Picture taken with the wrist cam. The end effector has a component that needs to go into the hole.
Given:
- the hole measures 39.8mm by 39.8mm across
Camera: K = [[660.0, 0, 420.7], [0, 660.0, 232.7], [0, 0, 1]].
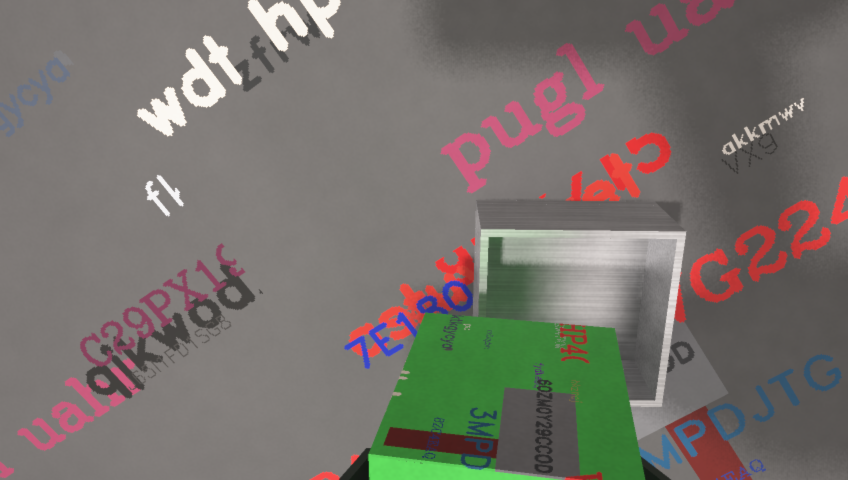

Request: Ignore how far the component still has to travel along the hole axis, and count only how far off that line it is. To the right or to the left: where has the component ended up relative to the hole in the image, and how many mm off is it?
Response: To the left, 17.3 mm
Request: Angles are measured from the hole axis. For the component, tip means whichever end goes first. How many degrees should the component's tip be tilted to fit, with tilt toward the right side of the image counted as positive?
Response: -8°
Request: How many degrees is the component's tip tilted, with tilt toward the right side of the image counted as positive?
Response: 8°
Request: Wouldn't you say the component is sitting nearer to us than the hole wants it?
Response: No
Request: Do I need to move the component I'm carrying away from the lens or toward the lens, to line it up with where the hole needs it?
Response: I need to move it toward the lens.
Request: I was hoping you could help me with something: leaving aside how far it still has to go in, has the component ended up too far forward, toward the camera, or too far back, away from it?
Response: back
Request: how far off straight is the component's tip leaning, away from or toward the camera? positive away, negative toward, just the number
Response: +3°
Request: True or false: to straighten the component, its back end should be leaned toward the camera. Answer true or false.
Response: false
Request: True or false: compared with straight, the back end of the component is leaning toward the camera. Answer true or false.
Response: true
